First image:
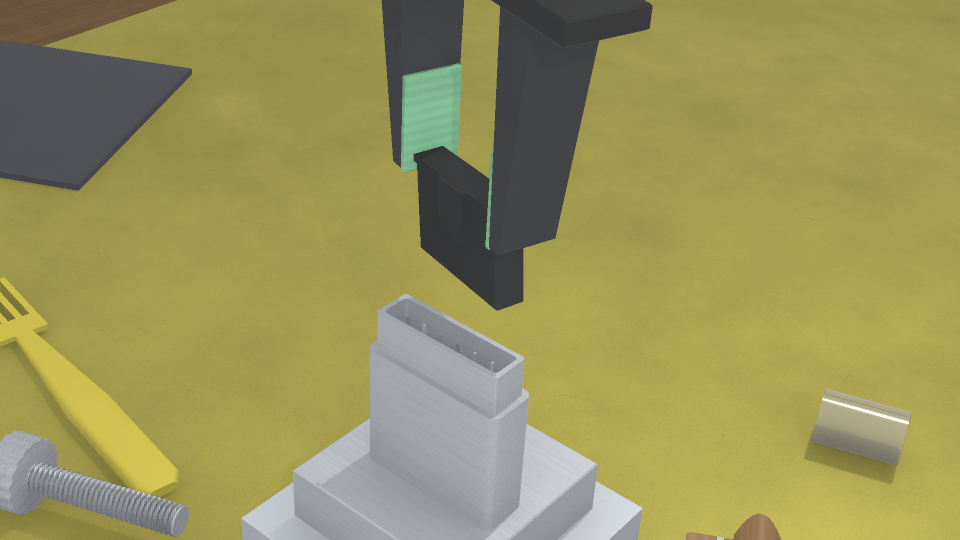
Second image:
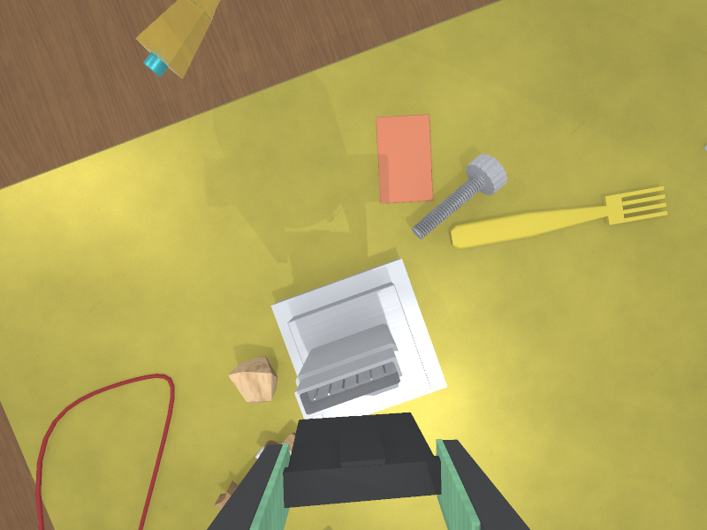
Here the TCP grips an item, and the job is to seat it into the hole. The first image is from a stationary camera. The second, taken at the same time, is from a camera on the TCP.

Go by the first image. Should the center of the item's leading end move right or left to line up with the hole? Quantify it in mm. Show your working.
Leading end at (470, 273), hole at (449, 334)
Gap along the axis ≈ 15.9 mm
Pushed straight in, it lands at (467, 322)
Its miss has a component of 17.5 px right
Scale that way ≈ 3.73 px/mm
Offset = 17.5 / 3.73 = 4.7 mm
=> Left, 4.7 mm
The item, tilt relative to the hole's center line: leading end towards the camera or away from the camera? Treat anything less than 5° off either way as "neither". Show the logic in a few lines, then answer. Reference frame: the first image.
If it were straight, the item would be seen about 56° from end-on
It's seen about 59° from end-on
Its tail end leans 59 - 56 = 3° away from the camera, so its leading end points towards the camera
=> neither
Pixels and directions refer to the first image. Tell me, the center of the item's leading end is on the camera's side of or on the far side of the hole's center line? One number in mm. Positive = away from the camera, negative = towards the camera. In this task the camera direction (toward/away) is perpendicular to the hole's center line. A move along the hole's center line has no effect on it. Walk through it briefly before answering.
The first image: leading end at (470, 273), hole at (449, 334)
The second image: leading end at (356, 427), hole at (349, 388)
Let g be the gap along the axis, d the offset away from the first image's camera, and s the offset to the right in the first image
s ≈ 4.7 mm
In the first image it looks 16.2 mm out along the axis: 0.8 g + 0.6 d = 16.2
In the second image it looks 2.9 mm across the axis (right is positive): 0.88 d - 0.47 s = 2.9
Solving: g = 15.9 mm, d = 5.8 mm
=> +5.8
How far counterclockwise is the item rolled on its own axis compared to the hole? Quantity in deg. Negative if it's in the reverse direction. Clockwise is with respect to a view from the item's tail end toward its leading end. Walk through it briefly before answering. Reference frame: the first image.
Across its leading end, its midline runs from (456, 278) to (483, 269)
Matched to the hole, that would run from (459, 280) to (480, 267)
So it's rolled about 18° clockwise
=> -18
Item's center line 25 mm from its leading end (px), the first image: (468, 189)
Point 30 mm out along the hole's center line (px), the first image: (453, 239)
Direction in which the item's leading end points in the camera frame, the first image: [0.01, 0.86, 0.51]
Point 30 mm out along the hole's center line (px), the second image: (347, 430)
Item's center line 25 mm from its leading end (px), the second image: (362, 476)
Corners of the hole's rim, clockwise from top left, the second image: (298, 394), (393, 361), (401, 382), (306, 415)
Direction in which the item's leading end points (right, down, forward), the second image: [-0.08, -0.01, 1.00]
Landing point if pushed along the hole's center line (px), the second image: (356, 405)
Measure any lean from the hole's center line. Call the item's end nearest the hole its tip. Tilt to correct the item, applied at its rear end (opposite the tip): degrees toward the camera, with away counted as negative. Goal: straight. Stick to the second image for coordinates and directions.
-2°
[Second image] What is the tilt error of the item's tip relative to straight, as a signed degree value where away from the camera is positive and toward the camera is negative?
+2°
